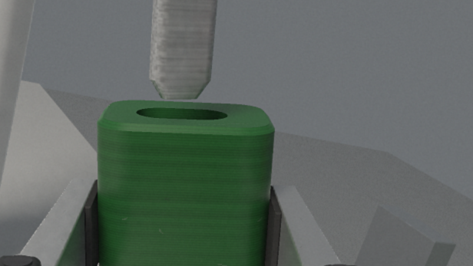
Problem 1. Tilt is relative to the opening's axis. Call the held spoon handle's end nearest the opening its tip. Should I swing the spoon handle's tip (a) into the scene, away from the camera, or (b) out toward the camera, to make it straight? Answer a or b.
b

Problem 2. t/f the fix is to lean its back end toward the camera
false

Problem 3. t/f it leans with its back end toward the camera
true

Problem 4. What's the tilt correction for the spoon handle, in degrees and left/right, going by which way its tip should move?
2° right

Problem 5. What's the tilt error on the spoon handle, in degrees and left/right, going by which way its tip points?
2° left

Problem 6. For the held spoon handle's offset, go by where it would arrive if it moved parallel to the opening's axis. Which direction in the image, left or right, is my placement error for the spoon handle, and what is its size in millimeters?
Left, 0.8 mm

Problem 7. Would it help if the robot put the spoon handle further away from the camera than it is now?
Yes

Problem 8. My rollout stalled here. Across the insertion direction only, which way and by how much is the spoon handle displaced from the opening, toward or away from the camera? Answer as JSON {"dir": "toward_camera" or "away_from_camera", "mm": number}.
{"dir": "toward_camera", "mm": 8.8}

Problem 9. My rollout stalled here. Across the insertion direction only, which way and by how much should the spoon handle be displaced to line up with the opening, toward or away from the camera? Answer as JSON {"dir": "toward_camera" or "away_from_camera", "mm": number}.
{"dir": "away_from_camera", "mm": 8.8}
